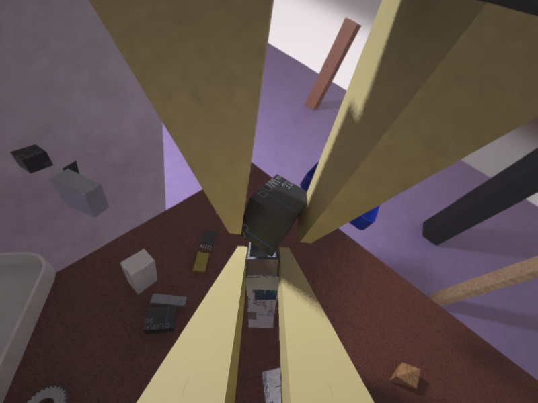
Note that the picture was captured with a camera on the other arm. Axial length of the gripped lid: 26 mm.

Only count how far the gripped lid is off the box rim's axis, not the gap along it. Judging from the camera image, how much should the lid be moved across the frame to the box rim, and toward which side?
1.6 mm toward the left
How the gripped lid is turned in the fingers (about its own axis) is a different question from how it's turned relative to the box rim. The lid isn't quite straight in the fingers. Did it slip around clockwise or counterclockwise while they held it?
It slipped around clockwise, 27 degrees.
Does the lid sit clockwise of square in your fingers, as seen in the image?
Yes
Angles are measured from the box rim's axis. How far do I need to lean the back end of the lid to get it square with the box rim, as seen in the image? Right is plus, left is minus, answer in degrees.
-16°
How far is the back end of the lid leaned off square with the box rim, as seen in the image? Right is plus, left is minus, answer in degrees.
16°
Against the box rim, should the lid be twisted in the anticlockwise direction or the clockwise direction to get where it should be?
anticlockwise
